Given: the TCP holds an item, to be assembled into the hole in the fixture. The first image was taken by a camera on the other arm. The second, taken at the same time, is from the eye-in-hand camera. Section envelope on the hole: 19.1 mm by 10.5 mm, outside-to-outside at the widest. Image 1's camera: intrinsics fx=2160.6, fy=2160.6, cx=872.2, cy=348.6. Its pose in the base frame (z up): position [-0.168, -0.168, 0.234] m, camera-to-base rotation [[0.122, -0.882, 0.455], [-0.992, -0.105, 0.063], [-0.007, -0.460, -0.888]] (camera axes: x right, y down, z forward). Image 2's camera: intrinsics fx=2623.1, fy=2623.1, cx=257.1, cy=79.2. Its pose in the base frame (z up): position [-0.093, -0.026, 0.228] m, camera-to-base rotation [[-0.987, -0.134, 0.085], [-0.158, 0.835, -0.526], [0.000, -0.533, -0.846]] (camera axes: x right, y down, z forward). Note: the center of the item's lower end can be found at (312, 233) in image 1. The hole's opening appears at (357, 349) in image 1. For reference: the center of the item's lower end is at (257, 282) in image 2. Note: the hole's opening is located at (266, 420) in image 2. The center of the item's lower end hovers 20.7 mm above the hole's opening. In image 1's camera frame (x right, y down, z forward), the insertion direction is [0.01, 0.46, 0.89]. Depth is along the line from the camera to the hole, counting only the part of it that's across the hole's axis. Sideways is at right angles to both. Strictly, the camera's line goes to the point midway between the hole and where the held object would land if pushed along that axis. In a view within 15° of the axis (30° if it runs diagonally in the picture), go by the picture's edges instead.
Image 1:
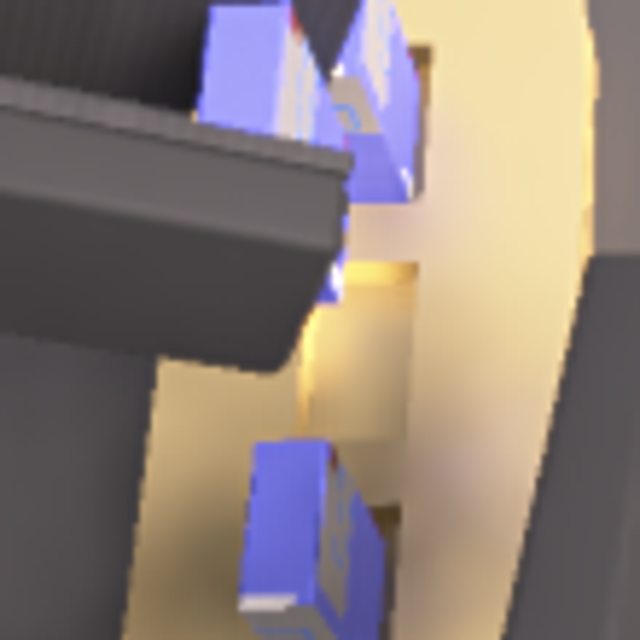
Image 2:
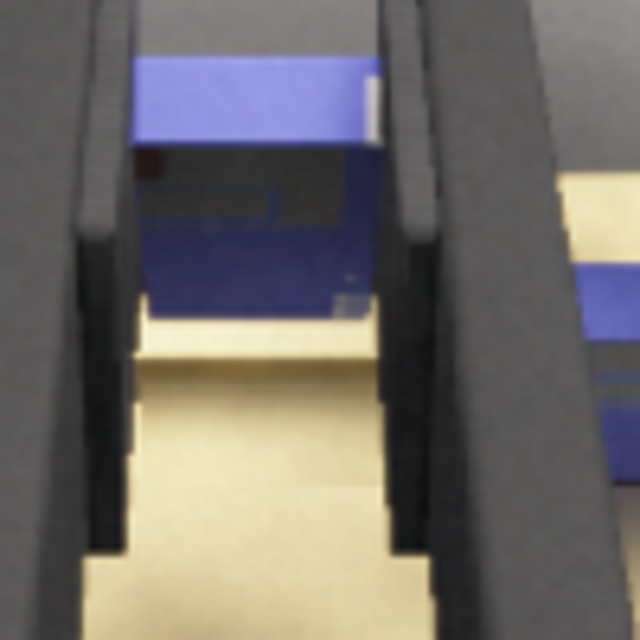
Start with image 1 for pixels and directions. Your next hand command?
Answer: It's lined up and straight, so slide it straight in.
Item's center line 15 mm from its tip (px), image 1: (268, 139)
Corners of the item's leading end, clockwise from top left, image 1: (284, 162), (354, 159), (341, 306), (269, 309)
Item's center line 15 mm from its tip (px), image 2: (257, 170)
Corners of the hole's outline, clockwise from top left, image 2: (139, 356), (394, 356), (398, 486), (135, 486)
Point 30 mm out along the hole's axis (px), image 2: (267, 222)
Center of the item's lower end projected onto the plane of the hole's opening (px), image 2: (257, 413)
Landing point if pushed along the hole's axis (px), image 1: (364, 343)
